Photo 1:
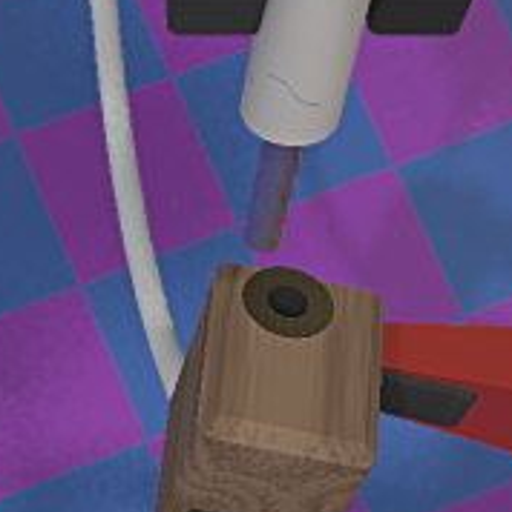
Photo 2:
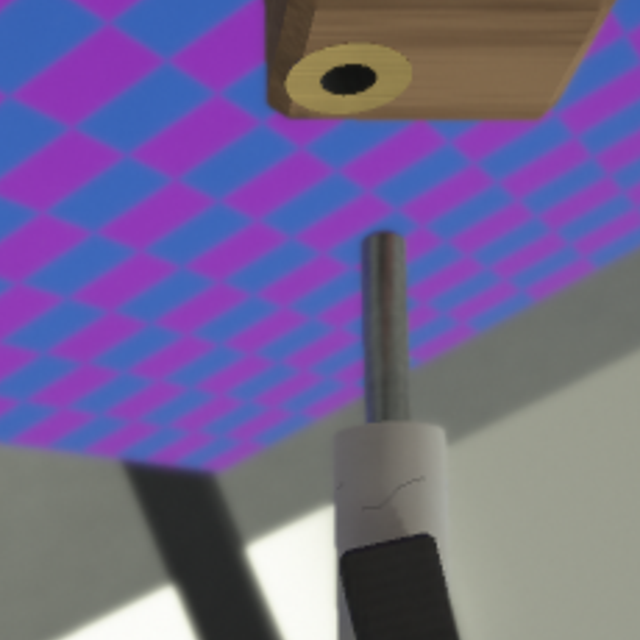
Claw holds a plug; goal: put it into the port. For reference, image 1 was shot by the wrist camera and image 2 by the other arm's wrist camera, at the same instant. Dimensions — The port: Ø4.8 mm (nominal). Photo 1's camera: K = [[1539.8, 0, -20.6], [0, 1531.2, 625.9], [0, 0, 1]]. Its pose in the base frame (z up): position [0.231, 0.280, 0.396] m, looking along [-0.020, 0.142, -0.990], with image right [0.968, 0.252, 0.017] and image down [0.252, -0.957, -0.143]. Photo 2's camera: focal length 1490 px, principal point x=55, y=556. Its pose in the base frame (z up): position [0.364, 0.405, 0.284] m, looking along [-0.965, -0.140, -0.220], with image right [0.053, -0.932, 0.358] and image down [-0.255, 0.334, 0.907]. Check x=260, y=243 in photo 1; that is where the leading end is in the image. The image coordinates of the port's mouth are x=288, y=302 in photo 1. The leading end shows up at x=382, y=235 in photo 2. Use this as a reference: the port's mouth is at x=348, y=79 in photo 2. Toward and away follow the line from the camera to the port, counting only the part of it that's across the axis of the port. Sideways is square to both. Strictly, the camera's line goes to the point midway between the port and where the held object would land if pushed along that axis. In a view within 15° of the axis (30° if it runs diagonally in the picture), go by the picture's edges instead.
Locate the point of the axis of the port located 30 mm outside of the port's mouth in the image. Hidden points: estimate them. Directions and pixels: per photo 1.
x=374, y=97

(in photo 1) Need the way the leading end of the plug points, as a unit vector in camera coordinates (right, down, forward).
[0.00, 0.50, 0.87]

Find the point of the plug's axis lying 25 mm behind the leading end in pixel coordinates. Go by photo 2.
x=390, y=514

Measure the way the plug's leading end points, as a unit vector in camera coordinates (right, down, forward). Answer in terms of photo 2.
[0.00, -0.99, 0.15]

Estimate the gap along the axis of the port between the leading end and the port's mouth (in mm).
11.7 mm

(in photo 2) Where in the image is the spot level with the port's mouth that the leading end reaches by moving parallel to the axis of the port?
x=377, y=117

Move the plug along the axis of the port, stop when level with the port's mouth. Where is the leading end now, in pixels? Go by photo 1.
x=233, y=315

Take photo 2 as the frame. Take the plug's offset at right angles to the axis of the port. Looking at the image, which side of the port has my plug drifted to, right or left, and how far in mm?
Right, 2.3 mm

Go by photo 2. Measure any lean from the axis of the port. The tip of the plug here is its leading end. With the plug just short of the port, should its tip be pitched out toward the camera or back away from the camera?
Back away from the camera

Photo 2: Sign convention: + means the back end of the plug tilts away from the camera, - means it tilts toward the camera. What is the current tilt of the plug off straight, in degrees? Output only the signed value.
+6

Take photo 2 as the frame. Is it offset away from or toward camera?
Away

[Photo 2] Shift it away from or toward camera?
Toward
